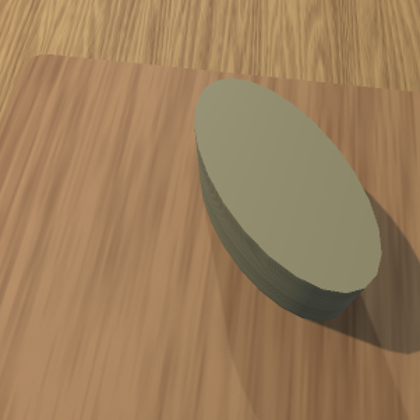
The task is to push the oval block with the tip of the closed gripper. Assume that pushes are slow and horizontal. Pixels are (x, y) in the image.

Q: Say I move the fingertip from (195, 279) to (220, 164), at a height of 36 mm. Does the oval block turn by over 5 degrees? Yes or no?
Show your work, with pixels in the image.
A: In the image, it goes mostly up.
The center of mass is at (276, 199). Projected to the push's height, it's at (280, 179).
The push's line passes left of the center of mass.
Pushing up, left of the center of mass, turns it clockwise.
Answer: Yes
